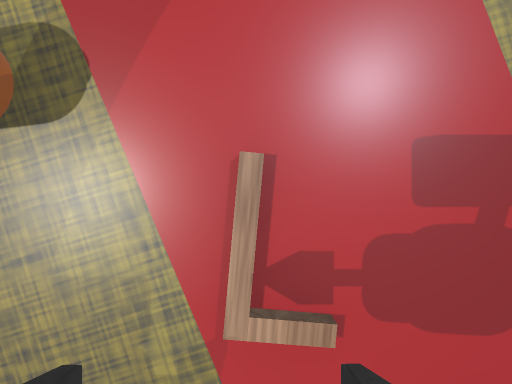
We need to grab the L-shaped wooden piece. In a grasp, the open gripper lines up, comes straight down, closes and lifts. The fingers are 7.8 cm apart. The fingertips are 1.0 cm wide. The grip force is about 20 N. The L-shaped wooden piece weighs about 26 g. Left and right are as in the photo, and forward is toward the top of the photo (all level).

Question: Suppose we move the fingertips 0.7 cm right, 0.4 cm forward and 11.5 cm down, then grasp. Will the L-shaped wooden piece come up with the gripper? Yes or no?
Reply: Yes
